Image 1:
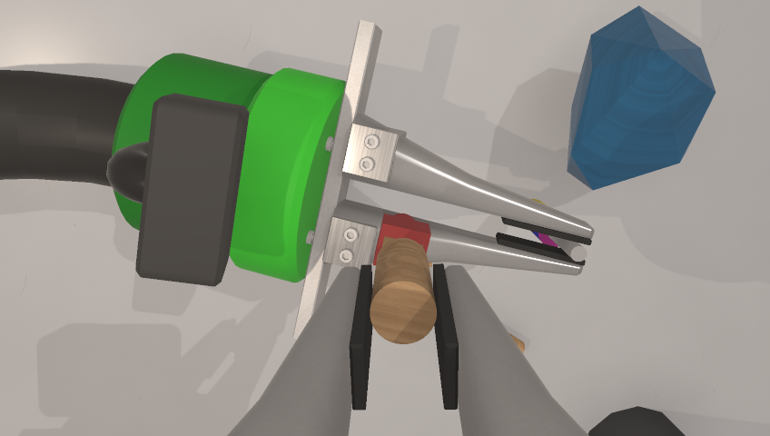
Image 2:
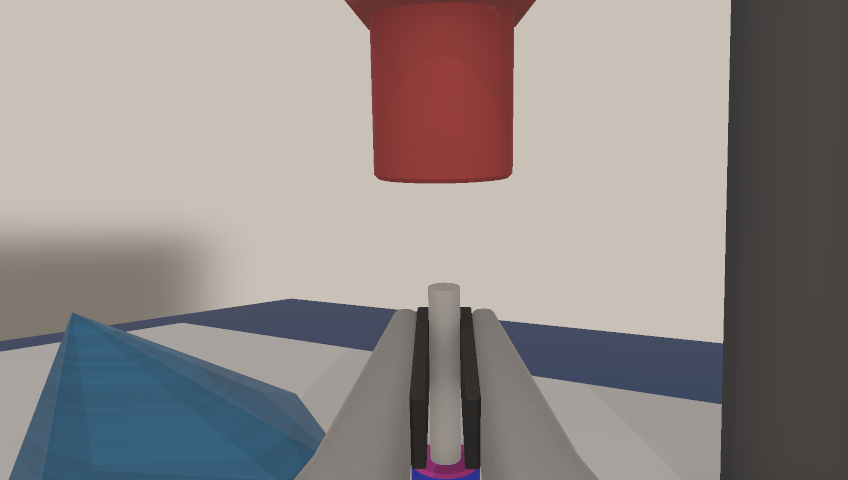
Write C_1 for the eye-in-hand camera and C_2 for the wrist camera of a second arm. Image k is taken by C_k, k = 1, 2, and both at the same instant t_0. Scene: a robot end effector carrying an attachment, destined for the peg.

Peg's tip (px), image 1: (578, 253)
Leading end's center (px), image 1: (401, 229)
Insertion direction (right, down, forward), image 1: [0.03, -0.20, 0.98]
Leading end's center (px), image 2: (443, 177)
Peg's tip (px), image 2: (444, 286)
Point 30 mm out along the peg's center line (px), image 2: (442, 111)
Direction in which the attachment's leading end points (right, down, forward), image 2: [0.02, 0.98, 0.18]
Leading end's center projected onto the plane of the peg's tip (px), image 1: (401, 213)
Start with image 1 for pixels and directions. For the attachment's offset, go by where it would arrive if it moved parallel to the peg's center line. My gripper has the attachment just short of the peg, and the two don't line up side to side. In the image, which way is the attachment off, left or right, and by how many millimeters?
Left, 61.4 mm
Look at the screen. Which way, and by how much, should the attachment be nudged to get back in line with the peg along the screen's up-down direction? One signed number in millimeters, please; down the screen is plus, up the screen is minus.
+14.1 mm
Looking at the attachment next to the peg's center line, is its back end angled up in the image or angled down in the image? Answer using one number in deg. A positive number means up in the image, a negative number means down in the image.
0.0
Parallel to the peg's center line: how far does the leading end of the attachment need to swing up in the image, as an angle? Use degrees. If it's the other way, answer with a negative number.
0.0
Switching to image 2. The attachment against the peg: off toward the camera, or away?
toward the camera
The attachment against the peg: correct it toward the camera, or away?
away
